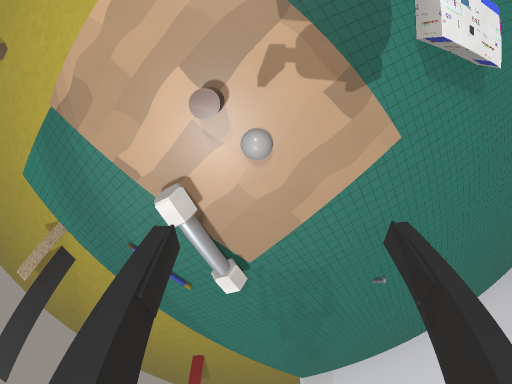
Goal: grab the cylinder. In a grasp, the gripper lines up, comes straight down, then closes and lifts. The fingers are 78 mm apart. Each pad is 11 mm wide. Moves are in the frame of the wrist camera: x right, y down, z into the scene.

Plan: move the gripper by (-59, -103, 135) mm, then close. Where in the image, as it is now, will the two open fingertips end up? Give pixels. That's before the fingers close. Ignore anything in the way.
(171, 108) and (246, 103)

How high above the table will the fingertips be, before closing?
10 mm

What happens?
It's held firmly, and lifts cleanly.

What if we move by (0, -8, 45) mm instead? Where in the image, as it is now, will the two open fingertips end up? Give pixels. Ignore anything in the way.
(204, 207) and (344, 205)

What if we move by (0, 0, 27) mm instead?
(196, 225) and (358, 223)

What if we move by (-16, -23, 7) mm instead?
(146, 174) and (345, 173)

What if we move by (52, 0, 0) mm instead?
(324, 236) and (465, 223)

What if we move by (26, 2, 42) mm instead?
(252, 225) and (385, 220)

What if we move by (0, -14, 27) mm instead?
(195, 196) and (358, 195)

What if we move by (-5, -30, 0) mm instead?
(164, 151) and (376, 151)

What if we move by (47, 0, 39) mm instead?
(292, 222) and (413, 217)
